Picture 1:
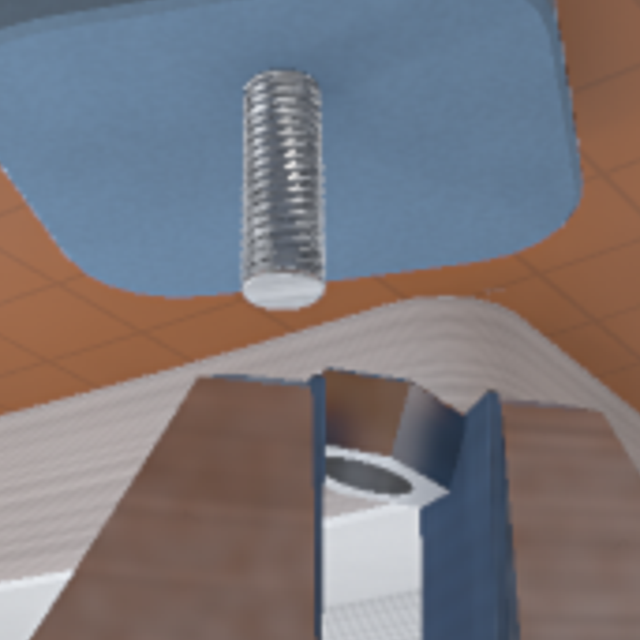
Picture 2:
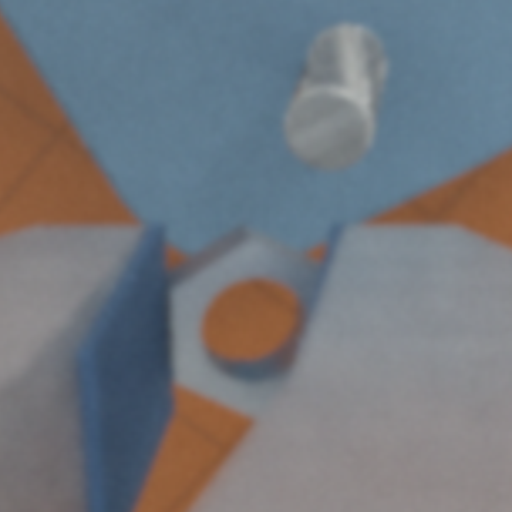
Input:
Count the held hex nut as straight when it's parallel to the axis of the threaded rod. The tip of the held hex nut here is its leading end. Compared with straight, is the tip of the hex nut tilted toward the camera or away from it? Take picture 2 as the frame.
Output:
The tip is tilted 13° away from the camera.

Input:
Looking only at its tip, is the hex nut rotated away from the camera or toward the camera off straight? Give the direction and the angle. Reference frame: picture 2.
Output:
Away from the camera, 13°

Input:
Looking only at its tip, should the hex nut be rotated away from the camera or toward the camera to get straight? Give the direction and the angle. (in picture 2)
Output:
Toward the camera, 13°

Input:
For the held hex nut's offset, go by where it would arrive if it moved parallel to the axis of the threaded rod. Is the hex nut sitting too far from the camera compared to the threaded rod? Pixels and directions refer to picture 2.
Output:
Yes

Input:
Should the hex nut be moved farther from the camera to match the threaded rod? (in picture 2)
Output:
No

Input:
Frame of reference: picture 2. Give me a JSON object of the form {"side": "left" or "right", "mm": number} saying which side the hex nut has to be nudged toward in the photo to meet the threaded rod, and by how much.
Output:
{"side": "right", "mm": 1.7}

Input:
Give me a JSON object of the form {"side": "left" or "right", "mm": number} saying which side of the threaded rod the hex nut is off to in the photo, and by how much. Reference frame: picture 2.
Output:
{"side": "left", "mm": 1.7}

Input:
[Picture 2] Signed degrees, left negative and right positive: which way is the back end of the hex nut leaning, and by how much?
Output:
+11°
